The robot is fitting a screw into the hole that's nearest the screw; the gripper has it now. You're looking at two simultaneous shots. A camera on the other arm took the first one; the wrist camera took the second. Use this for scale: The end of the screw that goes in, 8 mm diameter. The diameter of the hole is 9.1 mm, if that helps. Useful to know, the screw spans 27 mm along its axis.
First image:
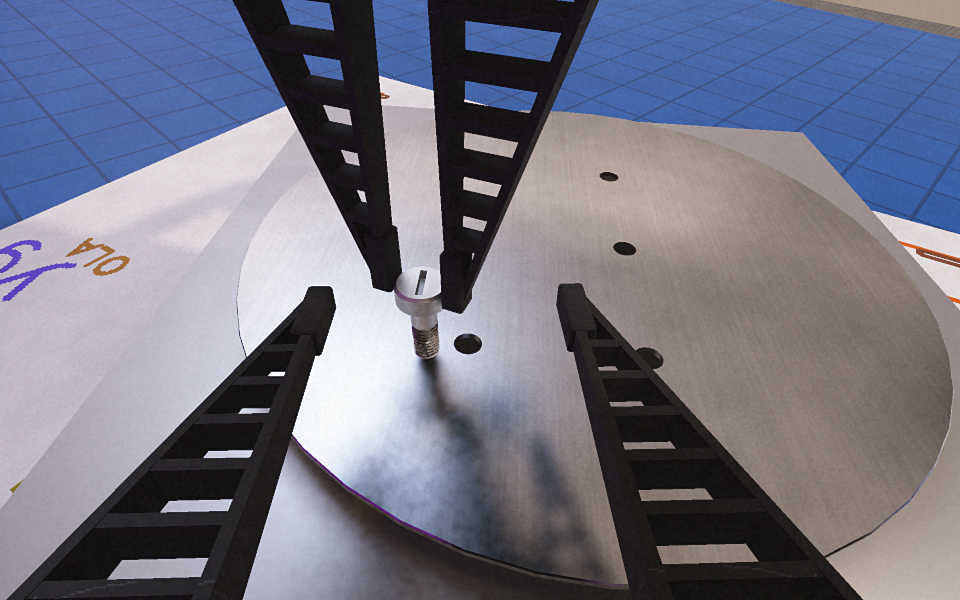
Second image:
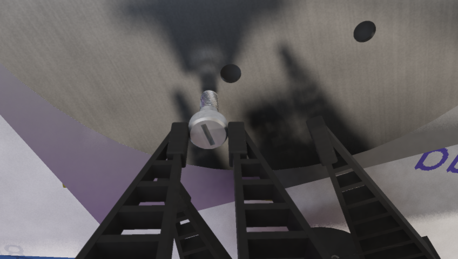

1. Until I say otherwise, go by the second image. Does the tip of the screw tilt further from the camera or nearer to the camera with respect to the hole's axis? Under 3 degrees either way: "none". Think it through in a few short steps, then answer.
Tip at (209, 97)
20 mm back along its center line: (208, 124)
If it were straight, that would be at (209, 124)
The difference has a component of 0.1 px nearer to the camera
At about 2.06 px/mm, that's 0.1 / 2.06 = 0.0 mm
Its tail end leans asin(0.0 / 20) = 0° that way
=> none

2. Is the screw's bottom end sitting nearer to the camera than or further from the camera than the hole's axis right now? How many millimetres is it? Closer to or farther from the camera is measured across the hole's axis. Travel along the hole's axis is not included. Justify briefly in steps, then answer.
The second image: tip at (209, 97), hole at (230, 73)
The first image: tip at (426, 349), hole at (467, 343)
Let g be the gap along the axis, d the offset away from the second image's camera, and s the offset to the right in the second image
s ≈ -9.9 mm
In the second image it looks 9.2 mm out along the axis: 0.46 g + 0.88 d + 0.06 s = 9.2
In the first image it looks -2.1 mm out along the axis: 0.67 g - 0.7 d - 0.25 s = -2.1
Solving: g = 3.1 mm, d = 9.5 mm
=> Further, 9.5 mm
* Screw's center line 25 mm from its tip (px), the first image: (421, 287)
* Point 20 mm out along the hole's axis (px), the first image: (469, 297)
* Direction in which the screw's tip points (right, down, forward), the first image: [-0.01, 0.74, 0.67]
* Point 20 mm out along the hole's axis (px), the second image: (233, 98)
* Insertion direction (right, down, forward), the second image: [-0.05, -0.60, 0.79]
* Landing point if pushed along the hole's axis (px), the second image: (209, 94)
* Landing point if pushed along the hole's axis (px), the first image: (427, 356)

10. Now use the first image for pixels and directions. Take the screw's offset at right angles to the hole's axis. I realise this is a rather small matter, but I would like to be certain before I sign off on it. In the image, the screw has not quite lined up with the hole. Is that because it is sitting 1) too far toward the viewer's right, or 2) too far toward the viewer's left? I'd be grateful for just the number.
2

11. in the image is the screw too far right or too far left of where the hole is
too far left
